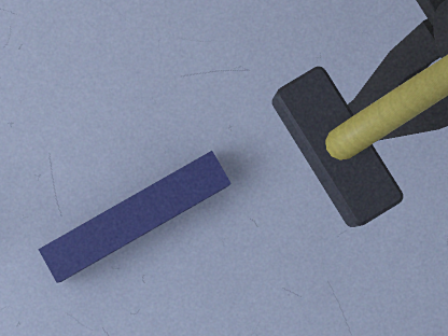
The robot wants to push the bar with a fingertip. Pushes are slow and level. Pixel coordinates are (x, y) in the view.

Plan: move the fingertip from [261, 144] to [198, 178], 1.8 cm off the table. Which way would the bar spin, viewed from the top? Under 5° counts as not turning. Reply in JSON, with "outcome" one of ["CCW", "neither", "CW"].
{"outcome": "neither"}
